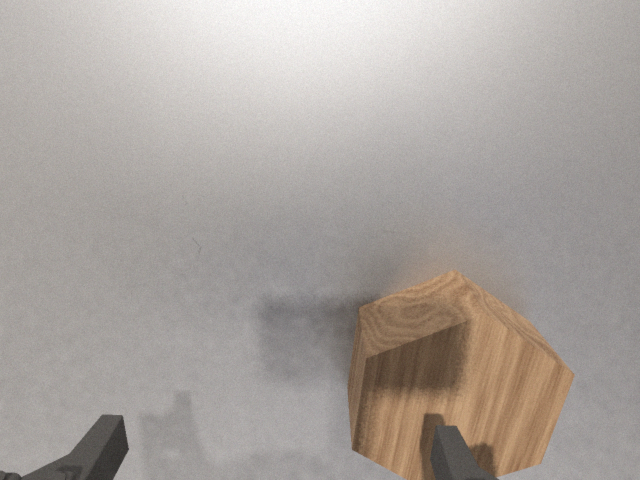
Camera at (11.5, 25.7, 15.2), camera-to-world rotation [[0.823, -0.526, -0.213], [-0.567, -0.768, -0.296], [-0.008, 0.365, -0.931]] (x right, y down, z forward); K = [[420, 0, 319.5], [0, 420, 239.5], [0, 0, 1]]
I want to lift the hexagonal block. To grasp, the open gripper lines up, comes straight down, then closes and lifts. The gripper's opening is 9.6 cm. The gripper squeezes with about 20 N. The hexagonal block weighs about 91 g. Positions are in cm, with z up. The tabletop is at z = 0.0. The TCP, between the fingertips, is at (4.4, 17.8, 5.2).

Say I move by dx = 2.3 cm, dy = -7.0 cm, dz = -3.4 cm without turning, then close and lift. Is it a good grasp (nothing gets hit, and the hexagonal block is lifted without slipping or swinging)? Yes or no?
No
